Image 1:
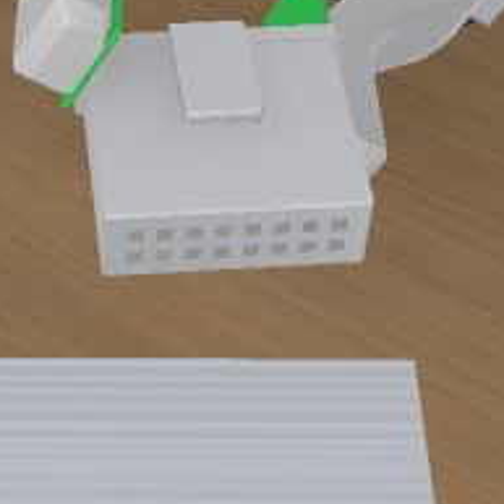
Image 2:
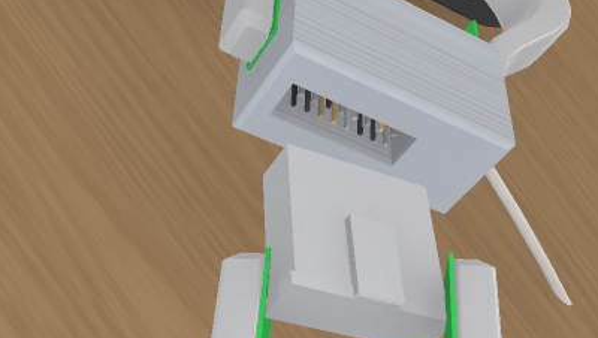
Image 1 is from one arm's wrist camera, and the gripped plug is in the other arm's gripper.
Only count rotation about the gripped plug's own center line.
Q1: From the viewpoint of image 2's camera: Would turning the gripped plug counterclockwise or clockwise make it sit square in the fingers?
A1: counterclockwise
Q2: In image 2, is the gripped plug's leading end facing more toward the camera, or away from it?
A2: away
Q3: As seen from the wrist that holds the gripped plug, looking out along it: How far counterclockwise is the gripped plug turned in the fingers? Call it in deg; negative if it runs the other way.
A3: -29.6
